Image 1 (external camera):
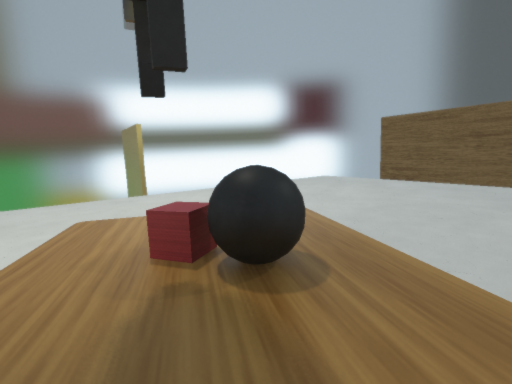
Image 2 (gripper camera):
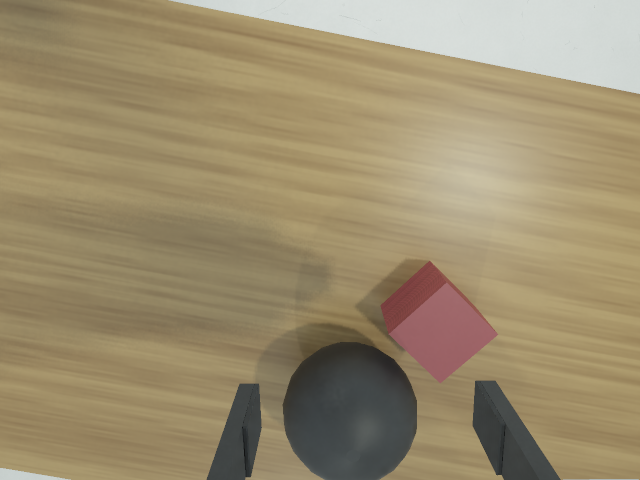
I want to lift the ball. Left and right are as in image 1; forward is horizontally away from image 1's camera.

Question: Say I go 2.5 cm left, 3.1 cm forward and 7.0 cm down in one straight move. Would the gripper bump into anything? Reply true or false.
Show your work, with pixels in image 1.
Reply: Path of the gripper's tip: (160, 85) to (147, 199)
Height above the table: 11.5 cm to 4.5 cm
Nothing is in the way.
Answer: false
